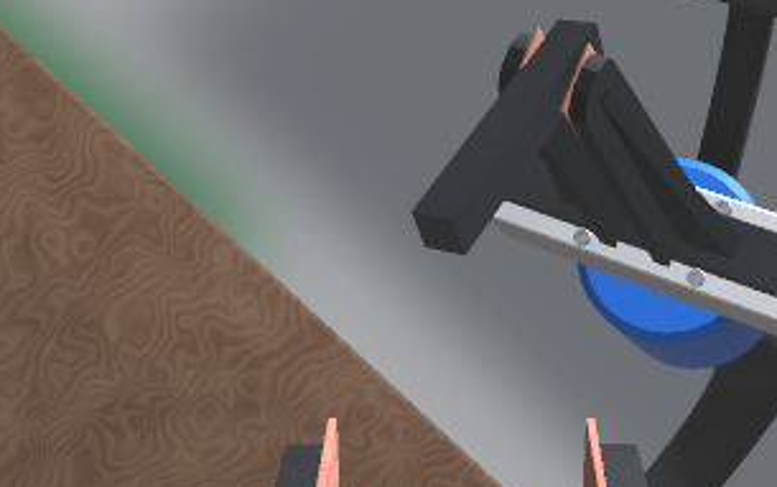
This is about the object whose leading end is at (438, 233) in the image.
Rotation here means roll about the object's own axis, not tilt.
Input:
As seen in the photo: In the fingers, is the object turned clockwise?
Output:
no

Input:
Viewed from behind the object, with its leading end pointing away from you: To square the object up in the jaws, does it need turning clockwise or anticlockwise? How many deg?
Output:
anticlockwise, 14°

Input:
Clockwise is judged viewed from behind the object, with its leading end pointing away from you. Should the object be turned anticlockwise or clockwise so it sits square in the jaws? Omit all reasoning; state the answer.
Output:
anticlockwise
